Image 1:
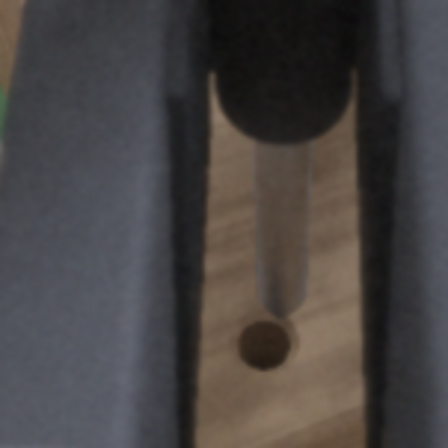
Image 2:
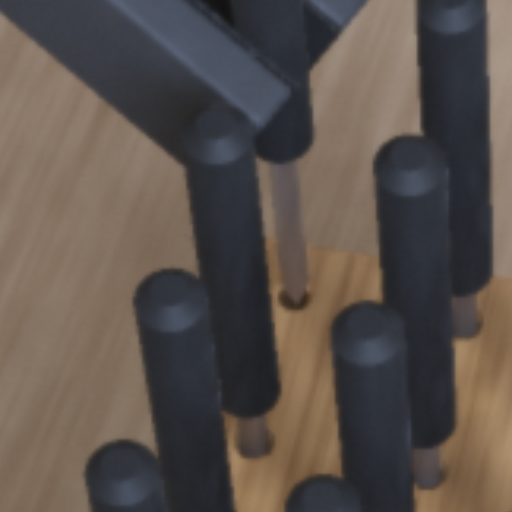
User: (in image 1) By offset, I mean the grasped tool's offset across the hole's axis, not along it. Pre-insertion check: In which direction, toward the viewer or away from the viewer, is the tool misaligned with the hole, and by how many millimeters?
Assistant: Away from the viewer, 2 mm

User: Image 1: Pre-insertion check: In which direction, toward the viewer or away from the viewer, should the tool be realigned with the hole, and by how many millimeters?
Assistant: Toward the viewer, 2 mm

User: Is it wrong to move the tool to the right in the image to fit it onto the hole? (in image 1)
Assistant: Yes
